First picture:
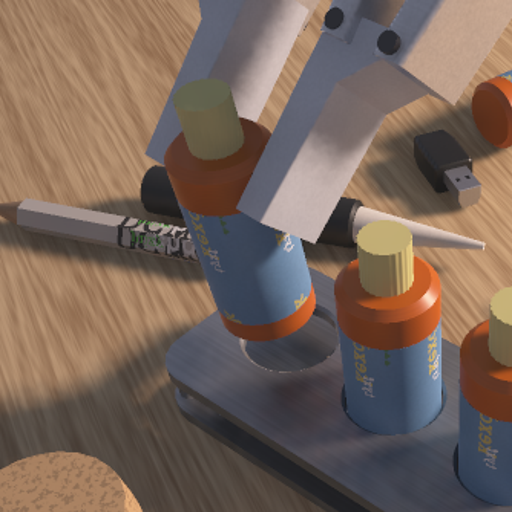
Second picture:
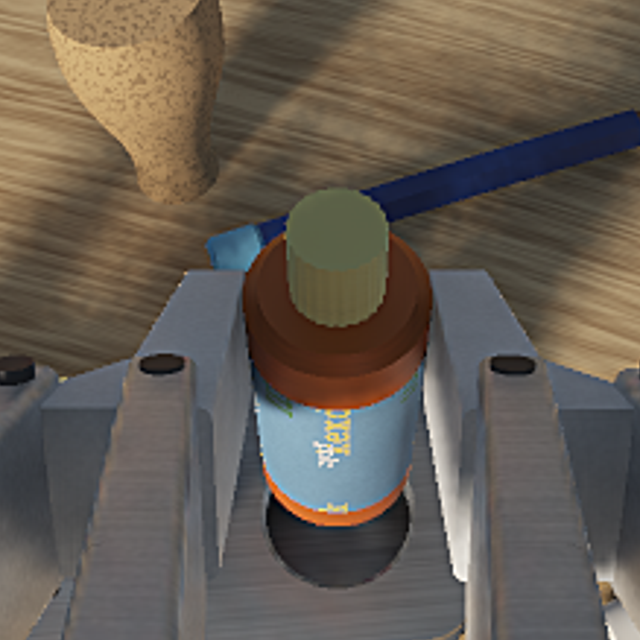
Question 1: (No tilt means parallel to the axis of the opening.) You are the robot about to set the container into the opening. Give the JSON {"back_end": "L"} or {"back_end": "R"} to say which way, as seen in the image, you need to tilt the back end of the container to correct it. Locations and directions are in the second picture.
{"back_end": "L"}

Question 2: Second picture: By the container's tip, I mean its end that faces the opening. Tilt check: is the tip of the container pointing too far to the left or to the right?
left

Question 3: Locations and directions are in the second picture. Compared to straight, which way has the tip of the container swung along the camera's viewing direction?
Toward the camera

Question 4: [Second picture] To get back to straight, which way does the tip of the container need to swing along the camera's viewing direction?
Away from the camera

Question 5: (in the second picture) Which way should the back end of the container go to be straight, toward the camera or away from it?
Toward the camera, by 4°.

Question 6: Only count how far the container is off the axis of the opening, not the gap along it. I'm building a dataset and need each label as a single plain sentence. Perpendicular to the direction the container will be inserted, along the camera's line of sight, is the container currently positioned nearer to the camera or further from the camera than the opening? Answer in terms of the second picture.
It is positioned further from the camera.

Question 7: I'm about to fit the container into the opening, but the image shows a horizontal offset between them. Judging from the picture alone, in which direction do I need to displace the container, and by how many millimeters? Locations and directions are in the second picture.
Left, 1.0 mm.

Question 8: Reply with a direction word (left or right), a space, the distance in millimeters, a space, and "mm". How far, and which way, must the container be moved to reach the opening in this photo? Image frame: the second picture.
left 1.0 mm
